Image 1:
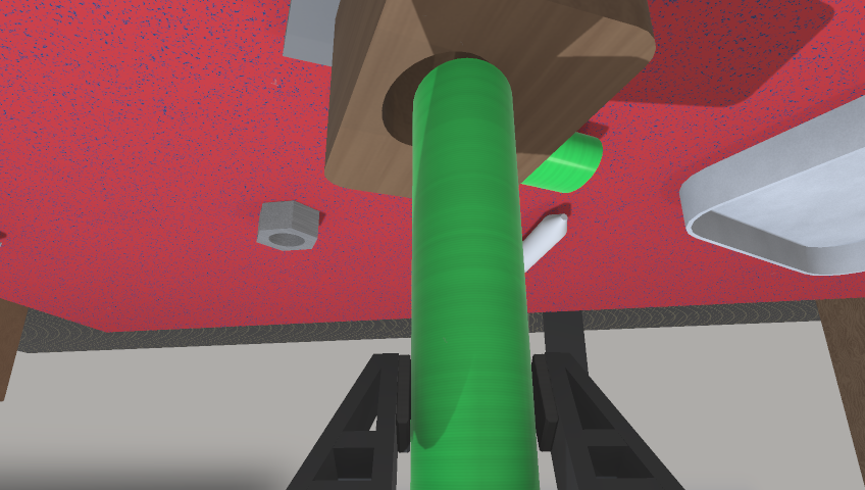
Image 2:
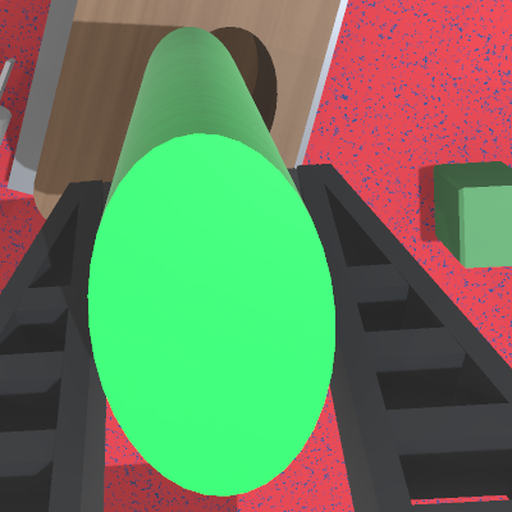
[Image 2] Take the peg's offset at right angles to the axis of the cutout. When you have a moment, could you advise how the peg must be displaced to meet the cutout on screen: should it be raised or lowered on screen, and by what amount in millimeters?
Lowered, 0.8 mm
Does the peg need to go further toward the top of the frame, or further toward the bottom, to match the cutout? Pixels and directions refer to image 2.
Further toward the bottom
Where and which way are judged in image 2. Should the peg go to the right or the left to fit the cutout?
It should go to the right.
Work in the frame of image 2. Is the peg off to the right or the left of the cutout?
It's off to the left.
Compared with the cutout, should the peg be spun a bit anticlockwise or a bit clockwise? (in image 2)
clockwise
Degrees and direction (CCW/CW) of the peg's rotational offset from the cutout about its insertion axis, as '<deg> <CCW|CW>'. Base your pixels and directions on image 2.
19 CCW
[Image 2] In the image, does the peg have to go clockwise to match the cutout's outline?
Yes.
